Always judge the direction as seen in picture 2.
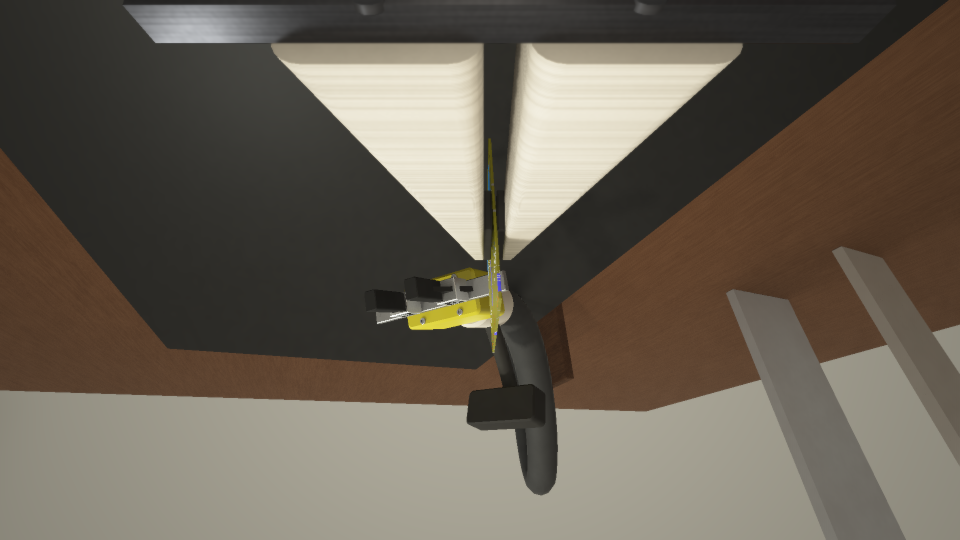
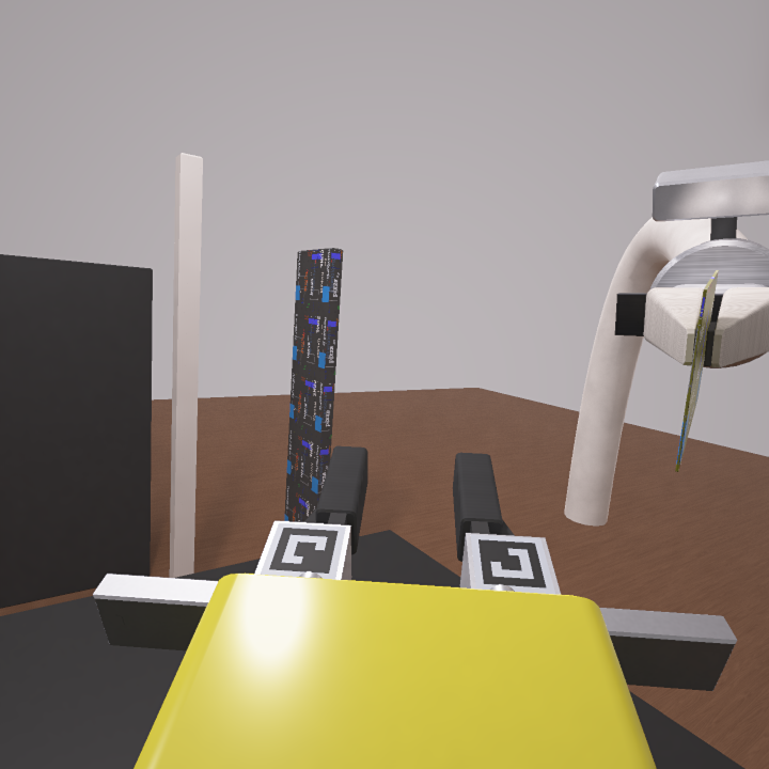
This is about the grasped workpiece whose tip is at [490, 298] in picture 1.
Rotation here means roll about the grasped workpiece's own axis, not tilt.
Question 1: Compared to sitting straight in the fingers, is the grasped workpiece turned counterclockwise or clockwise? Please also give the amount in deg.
Clockwise, 3°
